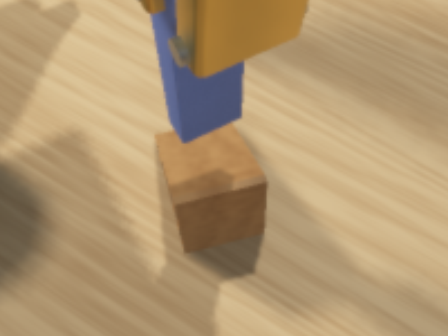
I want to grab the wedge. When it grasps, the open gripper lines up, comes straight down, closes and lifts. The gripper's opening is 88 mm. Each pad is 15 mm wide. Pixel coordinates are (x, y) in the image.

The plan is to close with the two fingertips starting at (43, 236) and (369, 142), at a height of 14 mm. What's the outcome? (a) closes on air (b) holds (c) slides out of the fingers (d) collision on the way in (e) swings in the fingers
b
